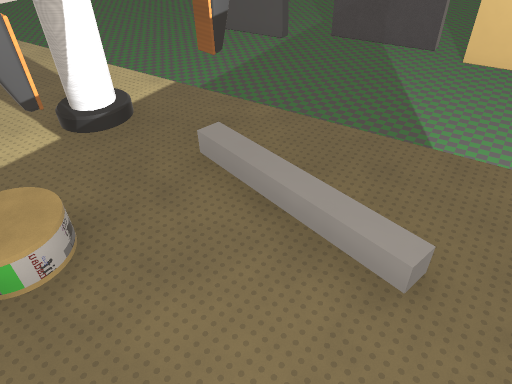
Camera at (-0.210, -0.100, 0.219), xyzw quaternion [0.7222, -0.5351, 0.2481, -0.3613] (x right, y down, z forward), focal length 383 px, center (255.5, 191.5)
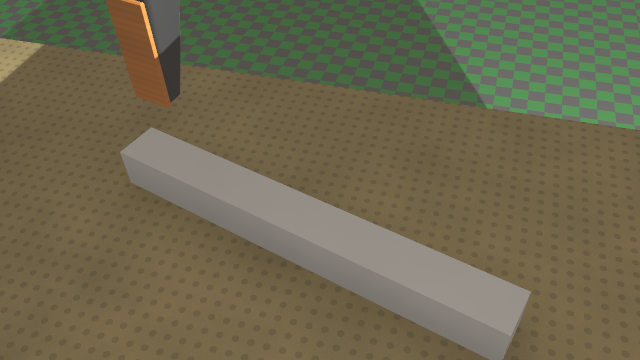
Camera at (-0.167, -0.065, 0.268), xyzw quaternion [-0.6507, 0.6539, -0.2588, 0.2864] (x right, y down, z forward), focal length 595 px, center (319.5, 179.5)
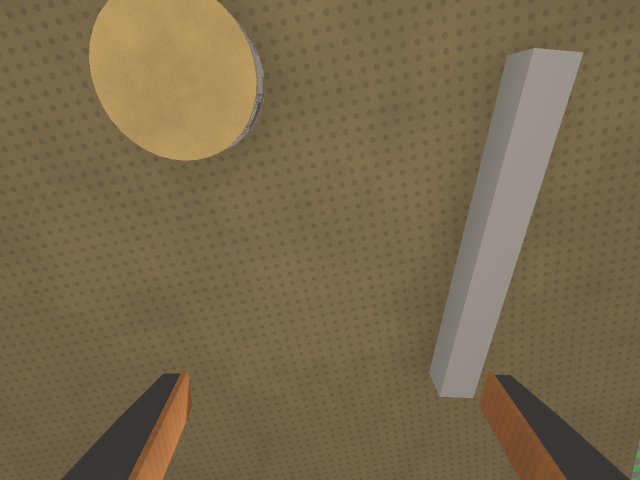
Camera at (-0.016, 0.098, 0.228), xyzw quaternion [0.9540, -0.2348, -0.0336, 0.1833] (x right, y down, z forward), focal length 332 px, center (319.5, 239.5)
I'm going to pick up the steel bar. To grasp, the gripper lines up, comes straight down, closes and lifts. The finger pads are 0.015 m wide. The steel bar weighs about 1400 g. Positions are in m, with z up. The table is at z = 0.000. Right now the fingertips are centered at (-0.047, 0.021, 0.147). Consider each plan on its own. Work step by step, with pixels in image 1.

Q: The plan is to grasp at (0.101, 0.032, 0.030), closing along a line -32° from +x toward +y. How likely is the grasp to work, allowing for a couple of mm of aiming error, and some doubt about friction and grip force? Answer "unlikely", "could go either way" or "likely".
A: Open fingertips: (190, 151) and (265, 119)
Their height above the table: 0.030 m
Way in: clear.
Between the pads: nothing. They close 0.003 m short of it.
Answer: unlikely

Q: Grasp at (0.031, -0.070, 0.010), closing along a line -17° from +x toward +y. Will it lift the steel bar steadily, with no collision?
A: Open fingertips: (288, 246) and (342, 182)
Their height above the table: 0.010 m
Way in: clear.
The fingers overlap it by 0.016 m from their tips.
Width at the pads: 0.032 m
Once gripped, the pads press on it about 15° from head-on.
Weight: about 1400 g
Center of mass: (290, 188), 0.033 m horizontally from the middle of where it's gripped
That's more twist than the pads can resist.
Answer: No

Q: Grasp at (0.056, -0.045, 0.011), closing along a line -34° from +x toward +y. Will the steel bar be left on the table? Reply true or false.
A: Open fingertips: (253, 210) and (331, 168)
Their height above the table: 0.011 m
Way in: clear.
The fingers overlap it by 0.015 m from their tips.
Width at the pads: 0.028 m
Once gripped, the pads press on it head-on.
Weight: about 1400 g
Center of mass: (290, 188), 0.001 m horizontally from the middle of where it's gripped
The pads can hold that.
Answer: false
